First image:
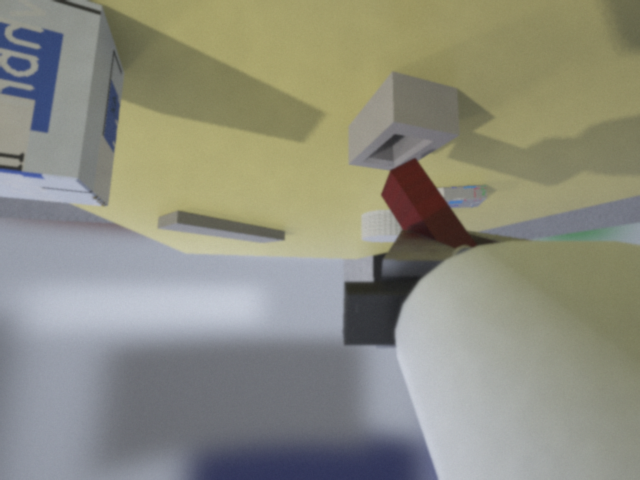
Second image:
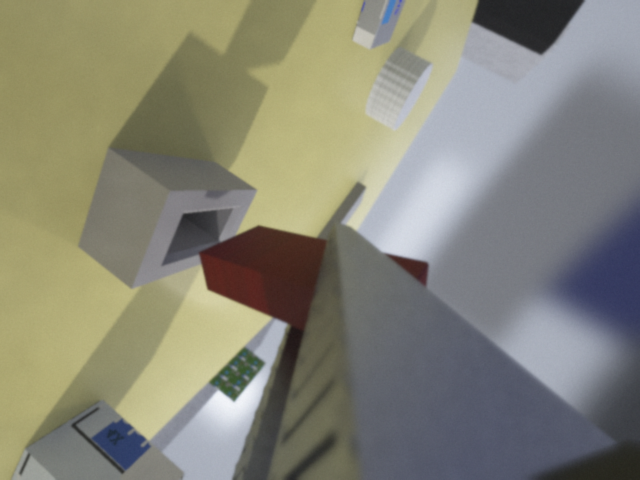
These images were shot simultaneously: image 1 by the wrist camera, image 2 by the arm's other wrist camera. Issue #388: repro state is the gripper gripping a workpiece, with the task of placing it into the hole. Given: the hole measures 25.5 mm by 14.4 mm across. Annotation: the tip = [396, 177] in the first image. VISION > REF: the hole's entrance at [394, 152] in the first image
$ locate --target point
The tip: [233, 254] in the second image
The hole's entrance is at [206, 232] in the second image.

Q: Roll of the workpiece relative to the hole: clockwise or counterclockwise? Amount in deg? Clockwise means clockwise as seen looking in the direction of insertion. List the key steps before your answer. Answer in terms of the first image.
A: Across its tip, its midline runs from [385, 182] to [406, 171]
Matched to the hole, that would run from [386, 180] to [405, 173]
So it's rolled about 18° counterclockwise
Answer: counterclockwise, 18°
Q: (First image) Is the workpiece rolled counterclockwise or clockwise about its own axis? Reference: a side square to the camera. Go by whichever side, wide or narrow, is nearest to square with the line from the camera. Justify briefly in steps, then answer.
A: Across its tip, its midline runs from [385, 182] to [406, 171]
Square to the camera, that would run from [385, 184] to [407, 169]
So it's rolled about 25° clockwise
Answer: clockwise
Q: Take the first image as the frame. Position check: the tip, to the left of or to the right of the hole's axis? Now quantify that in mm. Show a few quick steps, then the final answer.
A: Tip at [396, 177], hole at [394, 152]
Gap along the axis ≈ 12.0 mm
Pushed straight in, it lands at [395, 151]
Its miss has a component of 0.8 px right
Scale that way ≈ 2.31 px/mm
Offset = 0.8 / 2.31 = 0.3 mm
Answer: right, 0.3 mm
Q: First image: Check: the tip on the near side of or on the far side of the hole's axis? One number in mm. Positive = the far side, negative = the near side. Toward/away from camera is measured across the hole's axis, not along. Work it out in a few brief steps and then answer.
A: The first image: tip at [396, 177], hole at [394, 152]
The second image: tip at [233, 254], hole at [206, 232]
Let g be the gap along the axis, d the offset away from the first image's camera, and s the offset to the right in the first image
s ≈ 0.4 mm
In the first image it looks 10.5 mm out along the axis: 0.91 g + 0.41 d = 10.5
In the second image it looks 0.8 mm across the axis (down is positive): -0.88 d - 0.48 s = 0.8
Solving: g = 12.0 mm, d = -1.1 mm
Answer: -1.1
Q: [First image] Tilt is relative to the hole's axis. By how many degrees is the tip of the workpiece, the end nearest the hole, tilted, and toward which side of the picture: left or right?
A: 29° to the left
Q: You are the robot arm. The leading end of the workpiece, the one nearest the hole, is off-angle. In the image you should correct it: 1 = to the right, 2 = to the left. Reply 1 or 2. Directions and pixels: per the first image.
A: 1
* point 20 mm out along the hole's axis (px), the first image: [395, 195]
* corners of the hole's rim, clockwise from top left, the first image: [367, 161], [396, 136], [426, 142], [393, 165]
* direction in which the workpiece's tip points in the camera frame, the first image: [-0.46, -0.85, 0.26]
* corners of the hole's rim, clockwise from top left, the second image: [186, 217], [237, 210], [221, 243], [168, 259]
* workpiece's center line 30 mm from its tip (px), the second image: [313, 279]
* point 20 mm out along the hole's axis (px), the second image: [256, 267]
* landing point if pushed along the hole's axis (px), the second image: [204, 233]
